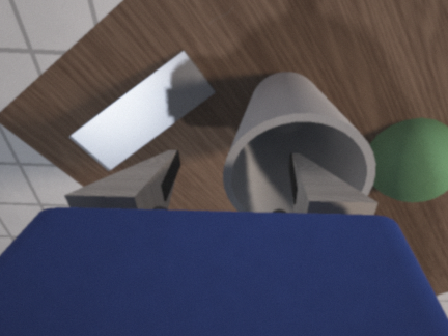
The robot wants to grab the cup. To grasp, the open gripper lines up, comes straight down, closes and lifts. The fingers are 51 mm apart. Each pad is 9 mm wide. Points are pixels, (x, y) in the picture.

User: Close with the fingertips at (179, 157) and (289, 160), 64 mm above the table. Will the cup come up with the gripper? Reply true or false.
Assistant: true
